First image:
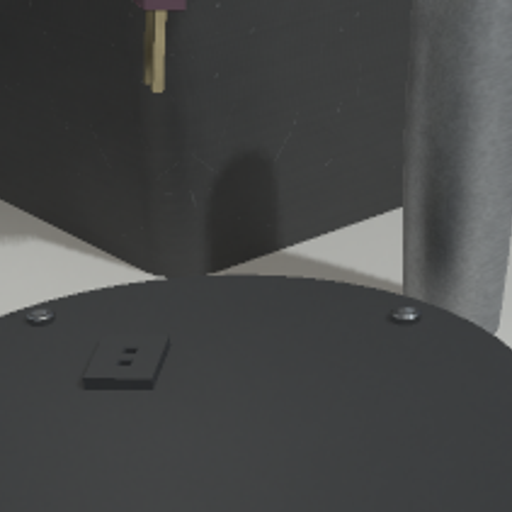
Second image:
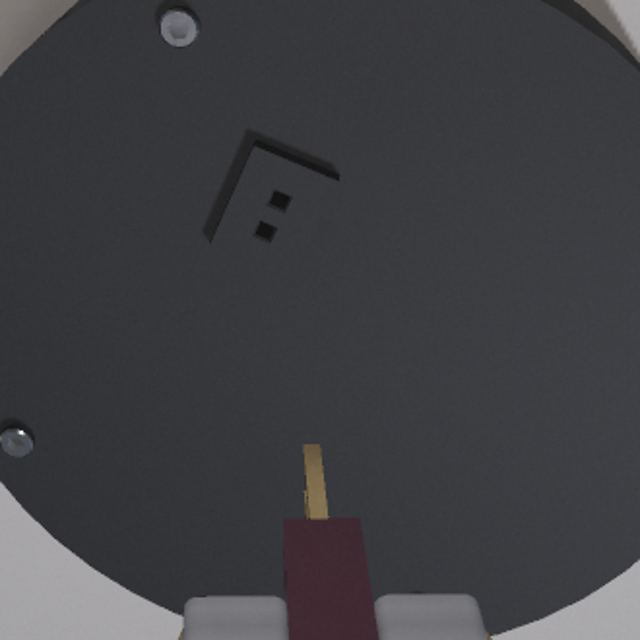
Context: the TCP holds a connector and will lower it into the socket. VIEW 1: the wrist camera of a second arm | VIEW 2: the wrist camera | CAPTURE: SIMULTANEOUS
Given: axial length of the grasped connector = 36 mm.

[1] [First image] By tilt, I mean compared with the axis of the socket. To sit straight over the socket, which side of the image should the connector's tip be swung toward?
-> Right
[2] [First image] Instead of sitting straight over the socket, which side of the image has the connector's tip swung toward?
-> Left
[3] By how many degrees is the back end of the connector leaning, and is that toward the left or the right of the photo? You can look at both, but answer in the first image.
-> 7.1°, toward the right.
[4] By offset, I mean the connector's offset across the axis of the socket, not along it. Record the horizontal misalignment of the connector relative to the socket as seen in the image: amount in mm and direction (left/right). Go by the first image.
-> 8.3 mm right
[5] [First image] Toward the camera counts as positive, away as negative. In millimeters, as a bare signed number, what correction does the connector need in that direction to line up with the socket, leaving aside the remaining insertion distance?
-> -1.6
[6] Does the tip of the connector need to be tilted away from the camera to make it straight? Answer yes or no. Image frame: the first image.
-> yes
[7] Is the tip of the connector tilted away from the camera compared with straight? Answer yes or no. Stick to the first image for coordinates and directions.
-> no
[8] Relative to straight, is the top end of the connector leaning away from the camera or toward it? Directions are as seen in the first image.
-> It leans 2.6 degrees away from the camera.
